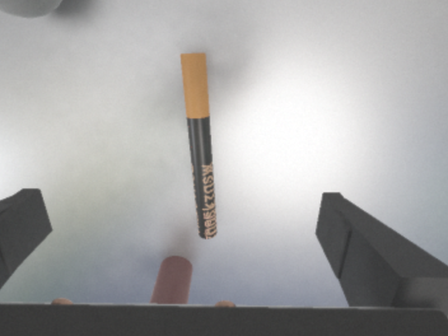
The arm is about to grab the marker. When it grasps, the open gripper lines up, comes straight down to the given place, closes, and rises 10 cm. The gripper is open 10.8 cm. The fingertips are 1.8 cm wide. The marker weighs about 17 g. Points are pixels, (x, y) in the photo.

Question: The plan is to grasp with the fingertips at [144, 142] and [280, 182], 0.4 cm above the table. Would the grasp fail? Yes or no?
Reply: No
